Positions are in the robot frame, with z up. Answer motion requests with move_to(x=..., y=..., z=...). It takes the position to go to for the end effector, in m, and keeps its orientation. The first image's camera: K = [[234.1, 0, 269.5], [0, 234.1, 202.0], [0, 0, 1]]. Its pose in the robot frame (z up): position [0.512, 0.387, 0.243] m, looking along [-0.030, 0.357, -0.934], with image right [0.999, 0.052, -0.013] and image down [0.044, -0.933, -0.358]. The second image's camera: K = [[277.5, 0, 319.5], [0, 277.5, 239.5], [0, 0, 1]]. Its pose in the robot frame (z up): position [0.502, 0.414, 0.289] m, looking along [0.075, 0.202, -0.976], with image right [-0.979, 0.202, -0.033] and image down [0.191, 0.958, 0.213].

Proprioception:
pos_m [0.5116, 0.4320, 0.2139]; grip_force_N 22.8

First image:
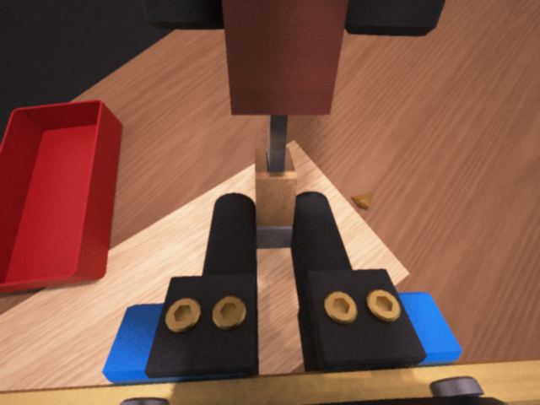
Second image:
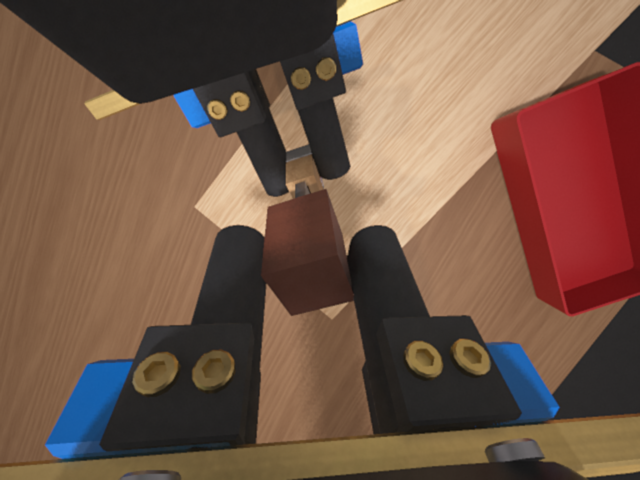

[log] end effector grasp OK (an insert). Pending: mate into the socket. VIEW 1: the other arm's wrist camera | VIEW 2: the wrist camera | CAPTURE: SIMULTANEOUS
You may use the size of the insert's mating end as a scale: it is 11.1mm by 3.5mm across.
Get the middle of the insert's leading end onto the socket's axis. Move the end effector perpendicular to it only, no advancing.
move_to(x=0.5112, y=0.4349, z=0.2121)
